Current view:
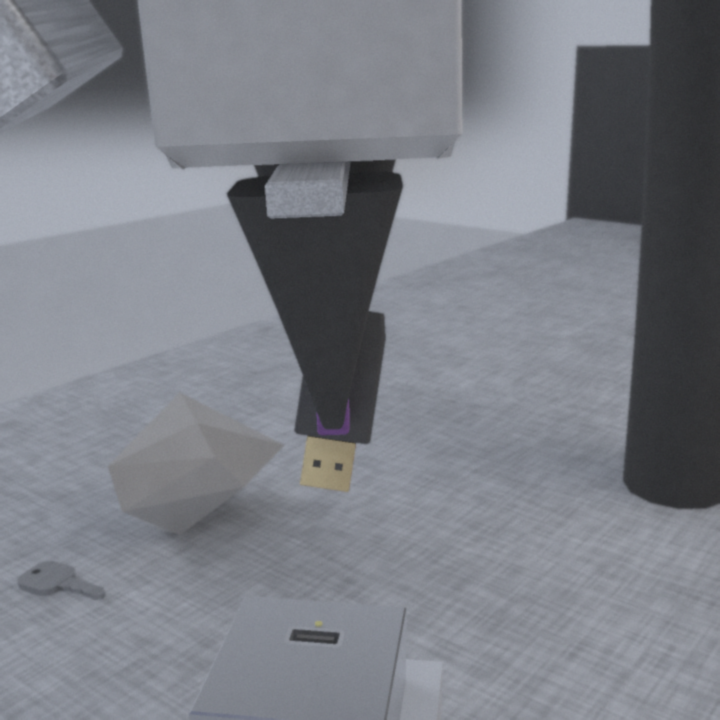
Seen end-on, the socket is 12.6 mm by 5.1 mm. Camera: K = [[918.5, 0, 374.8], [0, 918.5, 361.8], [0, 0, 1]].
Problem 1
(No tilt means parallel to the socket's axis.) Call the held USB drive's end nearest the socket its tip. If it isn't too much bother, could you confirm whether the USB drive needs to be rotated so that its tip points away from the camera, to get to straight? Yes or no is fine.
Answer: Yes
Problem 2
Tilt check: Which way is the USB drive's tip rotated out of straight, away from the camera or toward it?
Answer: The tip is rotated 21° toward the camera.
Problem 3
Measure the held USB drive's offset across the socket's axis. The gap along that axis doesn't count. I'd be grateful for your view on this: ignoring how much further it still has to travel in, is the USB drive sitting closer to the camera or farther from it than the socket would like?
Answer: farther
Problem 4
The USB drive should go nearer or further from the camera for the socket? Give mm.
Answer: Nearer, 1 mm.
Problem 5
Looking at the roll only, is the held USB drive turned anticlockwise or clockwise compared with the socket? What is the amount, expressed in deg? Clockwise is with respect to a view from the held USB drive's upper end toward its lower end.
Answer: Anticlockwise, 8°
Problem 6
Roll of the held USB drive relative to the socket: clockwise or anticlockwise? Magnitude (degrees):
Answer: Anticlockwise, 8°
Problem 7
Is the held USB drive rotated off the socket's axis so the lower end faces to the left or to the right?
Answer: Left
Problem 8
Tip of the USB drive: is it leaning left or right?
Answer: Left.
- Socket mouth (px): (314, 636)
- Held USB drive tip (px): (324, 487)
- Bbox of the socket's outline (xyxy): [288, 628, 340, 644]
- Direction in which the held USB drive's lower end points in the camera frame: [-0.15, 0.99, -0.04]
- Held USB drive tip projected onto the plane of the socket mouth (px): (328, 634)
